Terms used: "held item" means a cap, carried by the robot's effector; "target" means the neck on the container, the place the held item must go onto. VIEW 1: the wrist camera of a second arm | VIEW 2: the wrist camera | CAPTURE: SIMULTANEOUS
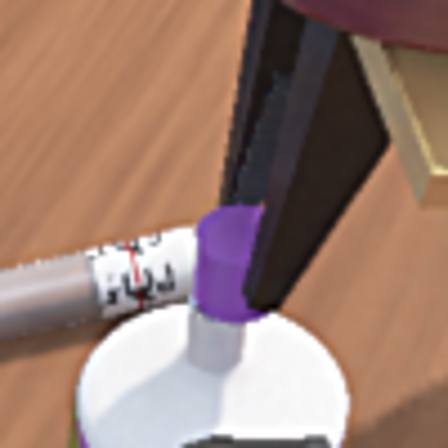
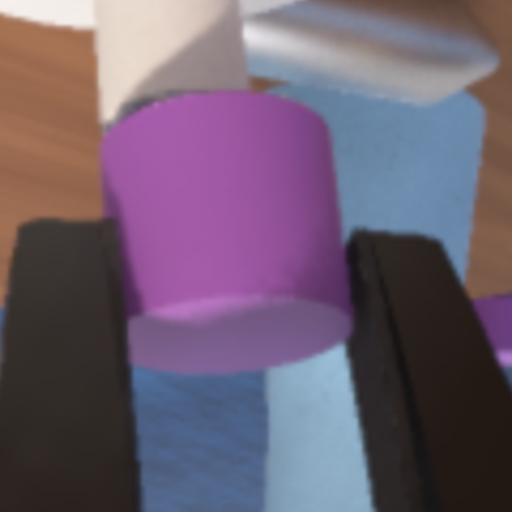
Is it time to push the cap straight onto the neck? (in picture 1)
Not yet. Shift the cap 3.1 mm left and 0.9 mm farther from the camera. Then slide it straight on.
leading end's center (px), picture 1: (237, 295)
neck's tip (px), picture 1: (218, 300)
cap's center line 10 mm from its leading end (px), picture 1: (241, 249)
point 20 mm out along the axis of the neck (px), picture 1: (224, 207)
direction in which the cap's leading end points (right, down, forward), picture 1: [0.05, 0.67, 0.74]
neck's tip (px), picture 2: (177, 128)
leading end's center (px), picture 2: (215, 143)
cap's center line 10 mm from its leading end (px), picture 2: (227, 291)
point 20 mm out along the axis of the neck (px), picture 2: (196, 423)
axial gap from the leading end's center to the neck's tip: 2.4 mm
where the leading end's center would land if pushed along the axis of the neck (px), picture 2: (212, 110)
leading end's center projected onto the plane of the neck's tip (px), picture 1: (236, 305)
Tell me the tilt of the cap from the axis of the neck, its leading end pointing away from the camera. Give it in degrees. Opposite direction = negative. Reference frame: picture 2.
0
